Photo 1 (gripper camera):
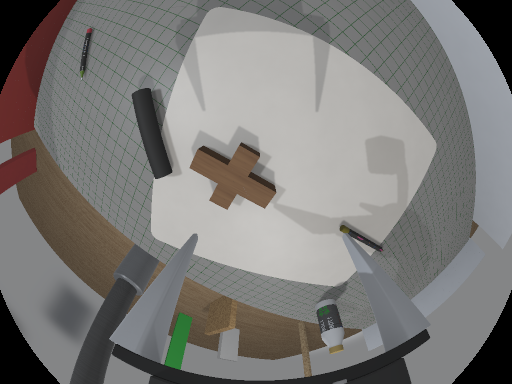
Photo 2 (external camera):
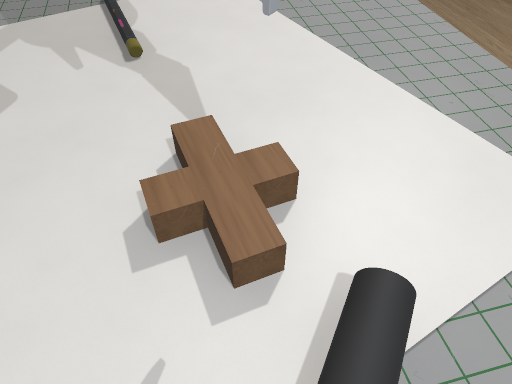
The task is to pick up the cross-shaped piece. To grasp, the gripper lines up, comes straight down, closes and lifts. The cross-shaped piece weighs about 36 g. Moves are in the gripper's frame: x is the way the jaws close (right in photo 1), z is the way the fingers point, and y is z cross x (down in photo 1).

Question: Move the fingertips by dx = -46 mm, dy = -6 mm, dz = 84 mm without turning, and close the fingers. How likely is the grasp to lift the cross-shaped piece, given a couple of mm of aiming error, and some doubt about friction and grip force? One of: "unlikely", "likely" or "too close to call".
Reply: likely

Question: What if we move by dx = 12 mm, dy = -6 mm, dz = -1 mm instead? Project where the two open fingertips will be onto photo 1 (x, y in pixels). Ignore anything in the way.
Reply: [213, 230] and [359, 228]

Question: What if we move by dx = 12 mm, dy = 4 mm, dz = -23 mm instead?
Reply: [208, 267] and [367, 259]

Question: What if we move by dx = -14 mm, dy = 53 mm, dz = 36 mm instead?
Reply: [205, 251] and [303, 253]

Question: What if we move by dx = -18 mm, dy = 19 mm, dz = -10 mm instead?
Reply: [177, 261] and [318, 265]
